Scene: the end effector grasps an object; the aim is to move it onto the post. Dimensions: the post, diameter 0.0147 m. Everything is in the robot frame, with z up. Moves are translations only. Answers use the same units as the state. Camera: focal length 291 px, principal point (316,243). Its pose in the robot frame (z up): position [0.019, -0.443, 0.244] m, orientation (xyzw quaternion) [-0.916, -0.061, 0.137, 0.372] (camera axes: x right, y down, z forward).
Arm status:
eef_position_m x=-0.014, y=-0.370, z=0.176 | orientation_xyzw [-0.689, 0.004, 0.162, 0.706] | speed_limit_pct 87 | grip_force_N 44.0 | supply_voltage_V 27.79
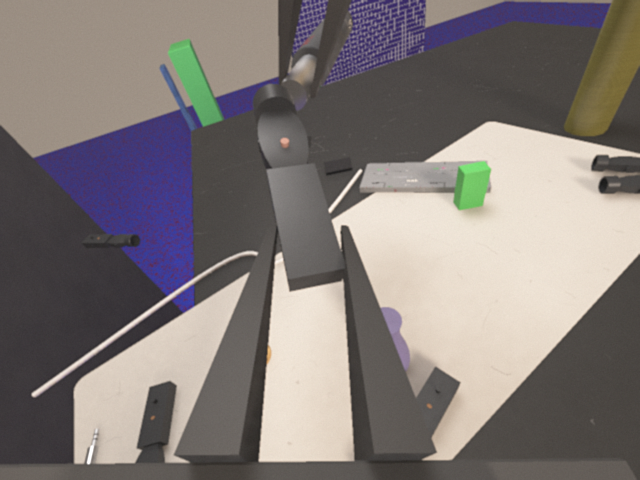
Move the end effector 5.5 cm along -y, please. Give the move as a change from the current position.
x=0.000, y=-0.055, z=0.000
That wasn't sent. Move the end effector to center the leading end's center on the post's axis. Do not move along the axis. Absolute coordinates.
x=-0.008, y=-0.370, z=0.174
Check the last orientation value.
[-0.689, 0.004, 0.162, 0.706]
